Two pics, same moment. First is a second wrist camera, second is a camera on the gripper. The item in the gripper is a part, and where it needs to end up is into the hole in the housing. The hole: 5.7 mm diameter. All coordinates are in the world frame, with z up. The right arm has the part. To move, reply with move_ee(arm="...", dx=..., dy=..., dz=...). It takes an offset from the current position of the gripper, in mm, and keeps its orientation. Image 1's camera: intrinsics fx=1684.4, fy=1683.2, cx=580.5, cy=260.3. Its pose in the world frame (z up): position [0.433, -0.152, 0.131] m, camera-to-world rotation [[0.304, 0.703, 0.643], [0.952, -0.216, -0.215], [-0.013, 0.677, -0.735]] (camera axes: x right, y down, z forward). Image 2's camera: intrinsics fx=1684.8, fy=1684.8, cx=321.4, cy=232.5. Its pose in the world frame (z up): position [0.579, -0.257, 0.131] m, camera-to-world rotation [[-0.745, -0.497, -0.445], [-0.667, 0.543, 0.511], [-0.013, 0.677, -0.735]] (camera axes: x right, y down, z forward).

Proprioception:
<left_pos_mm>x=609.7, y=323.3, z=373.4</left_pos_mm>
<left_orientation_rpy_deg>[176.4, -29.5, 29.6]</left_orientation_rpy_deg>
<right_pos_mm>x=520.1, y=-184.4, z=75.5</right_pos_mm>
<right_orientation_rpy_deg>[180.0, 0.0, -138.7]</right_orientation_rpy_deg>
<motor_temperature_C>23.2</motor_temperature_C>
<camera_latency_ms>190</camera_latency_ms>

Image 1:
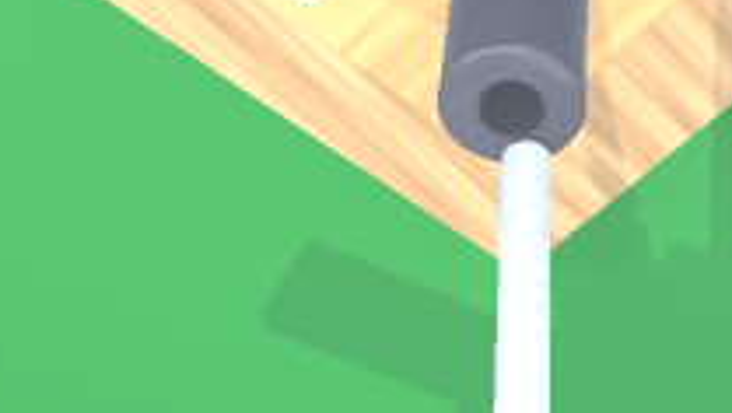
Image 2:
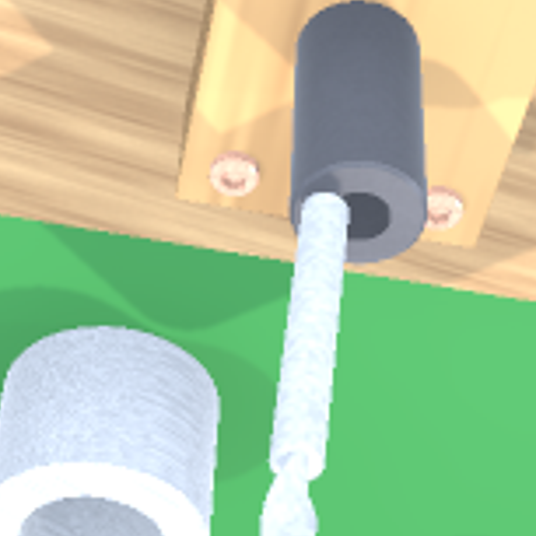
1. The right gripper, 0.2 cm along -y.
move_ee(arm="right", dx=0.0, dy=-2.0, dz=0.0)

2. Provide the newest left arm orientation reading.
[176.4, -29.5, 29.6]

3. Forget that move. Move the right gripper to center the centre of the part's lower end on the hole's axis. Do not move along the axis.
move_ee(arm="right", dx=-3.8, dy=-0.1, dz=0.0)
